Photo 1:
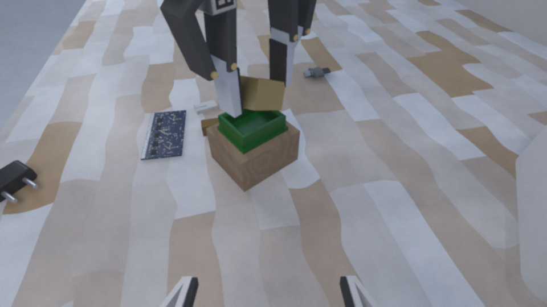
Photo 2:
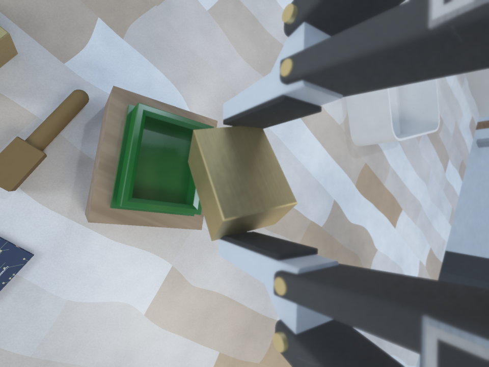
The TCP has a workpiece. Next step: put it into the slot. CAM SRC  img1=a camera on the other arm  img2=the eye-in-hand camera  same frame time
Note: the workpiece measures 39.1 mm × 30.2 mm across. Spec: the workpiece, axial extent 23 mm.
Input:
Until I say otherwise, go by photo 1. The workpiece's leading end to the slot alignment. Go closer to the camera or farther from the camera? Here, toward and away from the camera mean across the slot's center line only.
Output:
farther
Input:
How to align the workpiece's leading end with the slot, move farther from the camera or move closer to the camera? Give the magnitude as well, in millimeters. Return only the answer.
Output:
23.8 mm farther
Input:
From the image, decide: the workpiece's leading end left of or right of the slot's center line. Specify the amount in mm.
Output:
1.9 mm right
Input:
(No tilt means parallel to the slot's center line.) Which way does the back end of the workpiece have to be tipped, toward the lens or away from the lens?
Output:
Toward the lens
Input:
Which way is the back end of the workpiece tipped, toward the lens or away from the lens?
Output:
Away from the lens
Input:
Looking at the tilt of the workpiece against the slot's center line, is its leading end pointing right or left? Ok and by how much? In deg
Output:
11 degrees left
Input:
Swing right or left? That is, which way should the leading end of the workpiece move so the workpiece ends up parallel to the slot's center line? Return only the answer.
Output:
right
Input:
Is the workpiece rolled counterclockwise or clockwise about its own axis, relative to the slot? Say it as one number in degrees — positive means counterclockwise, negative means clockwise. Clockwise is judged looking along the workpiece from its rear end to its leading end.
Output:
+16
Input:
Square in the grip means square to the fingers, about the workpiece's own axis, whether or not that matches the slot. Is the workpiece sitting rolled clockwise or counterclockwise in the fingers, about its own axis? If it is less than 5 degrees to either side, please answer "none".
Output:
counterclockwise
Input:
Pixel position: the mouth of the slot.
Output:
[251, 115]
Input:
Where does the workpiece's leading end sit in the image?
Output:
[253, 107]
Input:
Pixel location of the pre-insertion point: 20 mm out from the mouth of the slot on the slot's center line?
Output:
[250, 97]
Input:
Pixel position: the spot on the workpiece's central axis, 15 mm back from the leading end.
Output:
[256, 88]
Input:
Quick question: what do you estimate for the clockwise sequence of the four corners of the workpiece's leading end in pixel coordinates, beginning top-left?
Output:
[224, 104], [252, 104], [280, 110], [254, 110]
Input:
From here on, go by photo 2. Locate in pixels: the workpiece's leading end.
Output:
[230, 193]
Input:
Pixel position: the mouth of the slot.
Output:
[172, 162]
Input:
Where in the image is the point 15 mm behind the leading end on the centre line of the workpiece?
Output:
[239, 176]
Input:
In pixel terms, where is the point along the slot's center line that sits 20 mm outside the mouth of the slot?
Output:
[186, 159]
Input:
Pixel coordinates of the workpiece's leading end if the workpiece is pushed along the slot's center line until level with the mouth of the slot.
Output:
[205, 191]
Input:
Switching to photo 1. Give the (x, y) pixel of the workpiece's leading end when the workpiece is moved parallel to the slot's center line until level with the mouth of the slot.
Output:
[254, 131]
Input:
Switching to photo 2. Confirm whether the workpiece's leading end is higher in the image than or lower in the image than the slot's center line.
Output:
lower
